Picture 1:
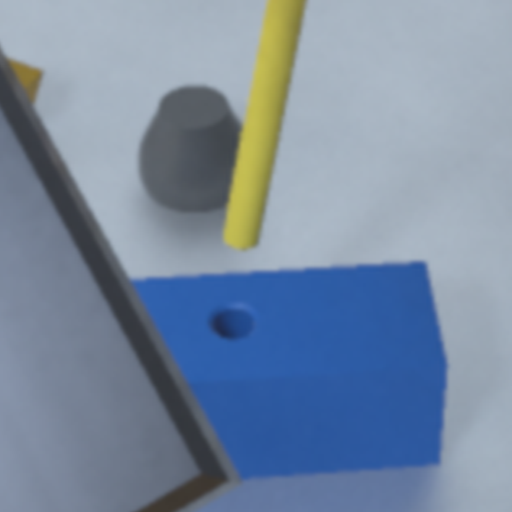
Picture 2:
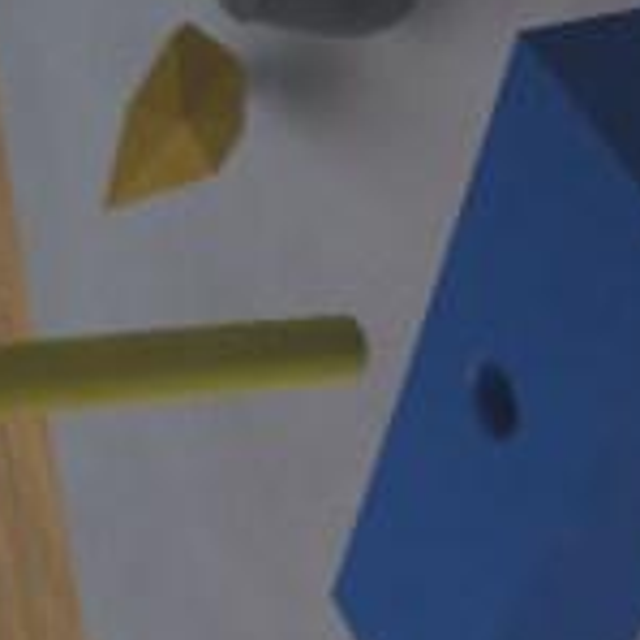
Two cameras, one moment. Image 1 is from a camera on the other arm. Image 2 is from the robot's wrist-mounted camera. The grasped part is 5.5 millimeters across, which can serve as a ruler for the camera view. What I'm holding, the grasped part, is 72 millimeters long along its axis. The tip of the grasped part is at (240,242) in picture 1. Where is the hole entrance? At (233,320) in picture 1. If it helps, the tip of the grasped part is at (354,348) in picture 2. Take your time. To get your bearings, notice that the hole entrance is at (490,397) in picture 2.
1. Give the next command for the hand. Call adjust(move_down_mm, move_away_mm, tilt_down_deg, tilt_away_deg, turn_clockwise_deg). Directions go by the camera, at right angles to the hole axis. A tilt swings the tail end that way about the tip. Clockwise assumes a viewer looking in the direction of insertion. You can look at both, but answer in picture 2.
adjust(7.1, -2.2, 11, 6, 0)
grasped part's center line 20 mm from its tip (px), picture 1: (261,131)
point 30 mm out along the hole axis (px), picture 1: (228,169)
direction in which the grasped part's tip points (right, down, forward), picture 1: [-0.18, 0.85, 0.49]
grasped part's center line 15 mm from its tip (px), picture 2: (183,363)
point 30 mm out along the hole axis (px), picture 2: (155,509)
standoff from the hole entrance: 9.3 mm
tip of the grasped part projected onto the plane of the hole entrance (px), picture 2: (452,318)
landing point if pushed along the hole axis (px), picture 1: (241,286)
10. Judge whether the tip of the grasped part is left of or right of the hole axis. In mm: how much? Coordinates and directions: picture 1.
1.4 mm right
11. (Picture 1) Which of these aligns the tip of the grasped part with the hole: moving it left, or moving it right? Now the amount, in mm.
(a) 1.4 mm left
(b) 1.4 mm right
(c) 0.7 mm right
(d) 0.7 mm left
a
